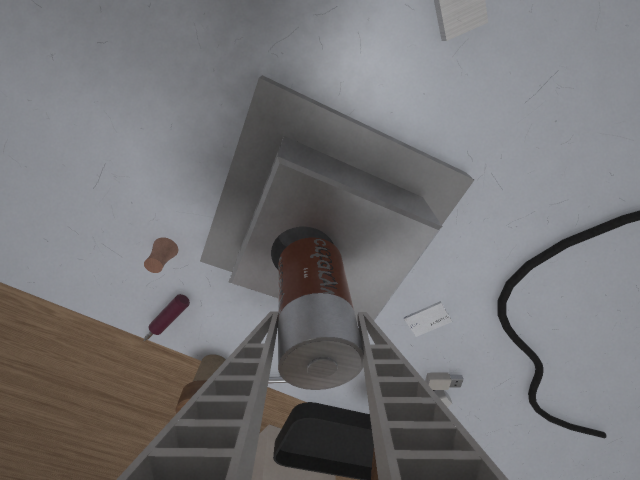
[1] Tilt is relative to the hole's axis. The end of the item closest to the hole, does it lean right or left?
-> It leans left.
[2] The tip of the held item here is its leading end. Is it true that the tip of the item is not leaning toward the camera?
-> No
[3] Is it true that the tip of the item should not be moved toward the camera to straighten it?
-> Yes
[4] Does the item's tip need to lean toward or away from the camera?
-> It needs to lean away from the camera.
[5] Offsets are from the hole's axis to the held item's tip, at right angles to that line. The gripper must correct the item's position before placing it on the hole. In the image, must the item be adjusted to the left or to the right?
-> To the left
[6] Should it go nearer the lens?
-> Yes
